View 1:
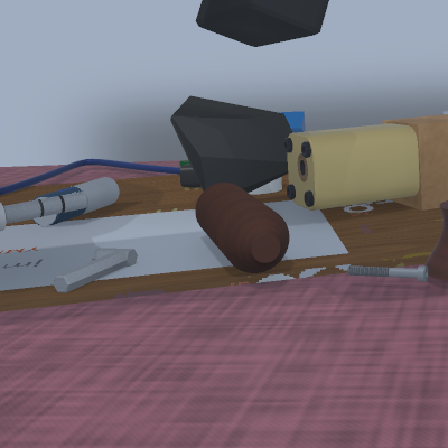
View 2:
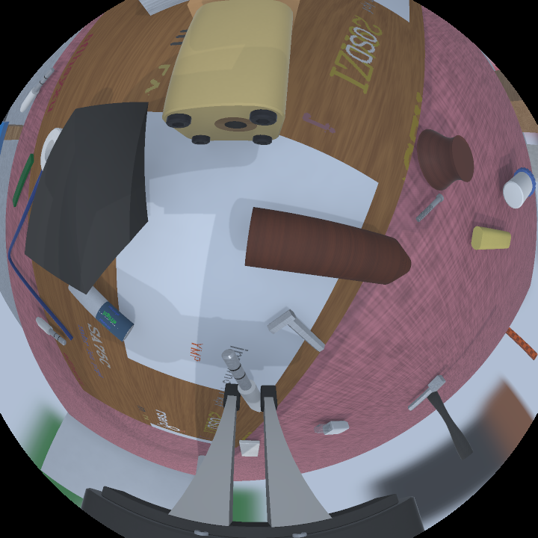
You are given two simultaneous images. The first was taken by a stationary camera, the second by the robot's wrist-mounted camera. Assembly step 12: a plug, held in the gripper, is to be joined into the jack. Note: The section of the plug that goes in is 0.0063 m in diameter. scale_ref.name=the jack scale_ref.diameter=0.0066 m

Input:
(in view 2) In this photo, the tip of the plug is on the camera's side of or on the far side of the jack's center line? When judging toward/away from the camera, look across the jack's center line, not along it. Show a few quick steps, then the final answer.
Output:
View 2: leading end at (227, 352), jack at (235, 124)
View 1: leading end at (86, 199), jack at (302, 167)
Let g be the gap along the axis, d the offset away from view 2's camera, and s the offset to the right in view 2
s ≈ -1.5 mm
In view 2 it looks 81.2 mm out along the axis: 0.93 g + 0.36 d = 81.2
In view 1 it looks 2.2 mm across the axis (down is positive): 0.95 d + 0.31 s = 2.2
Solving: g = 86.2 mm, d = 2.8 mm
Answer: Far side
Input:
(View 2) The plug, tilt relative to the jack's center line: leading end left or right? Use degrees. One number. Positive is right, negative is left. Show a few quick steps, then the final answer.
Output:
Leading end at (227, 352)
50 mm back along its center line: (255, 401)
If it were straight, that would be at (232, 403)
The difference has a component of 23.0 px right
At about 1.61 px/mm, that's 23.0 / 1.61 = 14.3 mm
Its back end leans asin(14.3 / 50) = 17° that way, so its leading end points left
Answer: -17
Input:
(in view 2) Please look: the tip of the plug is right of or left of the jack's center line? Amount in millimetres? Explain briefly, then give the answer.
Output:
Leading end at (227, 352), jack at (235, 124)
Gap along the axis ≈ 85.9 mm
Pushed straight in, it lands at (230, 127)
Its miss has a component of 4.9 px left
Scale that way ≈ 3.37 px/mm
Offset = 4.9 / 3.37 = 1.5 mm
Answer: Left, 1.5 mm
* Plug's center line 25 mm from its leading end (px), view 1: (15, 212)
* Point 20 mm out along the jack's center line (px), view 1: (257, 173)
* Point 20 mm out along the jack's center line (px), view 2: (230, 189)
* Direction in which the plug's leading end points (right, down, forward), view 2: [-0.21, -0.89, -0.40]
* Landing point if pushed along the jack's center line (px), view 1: (301, 173)
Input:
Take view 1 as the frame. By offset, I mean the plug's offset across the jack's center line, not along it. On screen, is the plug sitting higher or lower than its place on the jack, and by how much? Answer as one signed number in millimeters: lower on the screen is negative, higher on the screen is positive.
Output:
-2.2 mm
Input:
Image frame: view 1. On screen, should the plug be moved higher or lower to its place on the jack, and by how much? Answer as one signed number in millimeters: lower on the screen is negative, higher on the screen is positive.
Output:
+2.2 mm
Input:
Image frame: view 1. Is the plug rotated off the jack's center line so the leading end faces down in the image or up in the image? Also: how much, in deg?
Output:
Up, 4 deg
